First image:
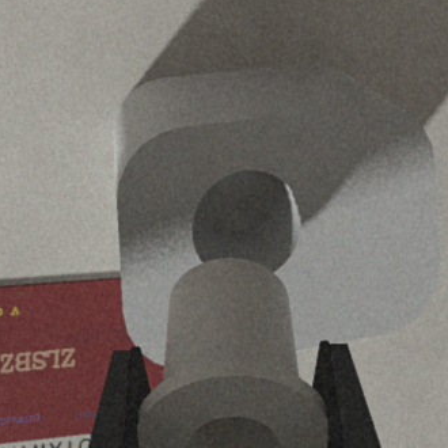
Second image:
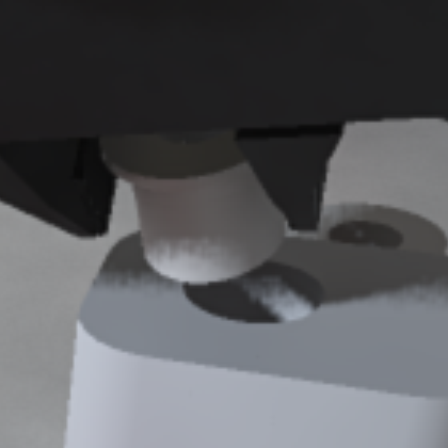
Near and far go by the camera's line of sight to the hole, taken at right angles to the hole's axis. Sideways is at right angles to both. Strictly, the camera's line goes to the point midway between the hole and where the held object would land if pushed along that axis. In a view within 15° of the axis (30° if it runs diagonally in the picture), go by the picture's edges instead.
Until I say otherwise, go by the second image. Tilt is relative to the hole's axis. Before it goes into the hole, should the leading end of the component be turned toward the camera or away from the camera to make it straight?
toward
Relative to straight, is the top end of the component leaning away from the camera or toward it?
It leans 16 degrees toward the camera.
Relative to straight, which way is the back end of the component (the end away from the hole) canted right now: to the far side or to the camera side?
Camera side
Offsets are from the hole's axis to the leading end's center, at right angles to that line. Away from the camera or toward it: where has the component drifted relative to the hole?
Toward it
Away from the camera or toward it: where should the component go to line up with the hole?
Away from it
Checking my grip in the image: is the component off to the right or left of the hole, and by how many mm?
Left, 6.5 mm
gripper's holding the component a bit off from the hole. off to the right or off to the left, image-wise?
to the left
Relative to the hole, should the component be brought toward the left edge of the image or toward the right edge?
It should be brought toward the right edge.
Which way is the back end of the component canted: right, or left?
It's canted left.
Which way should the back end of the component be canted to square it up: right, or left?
It should be canted right.
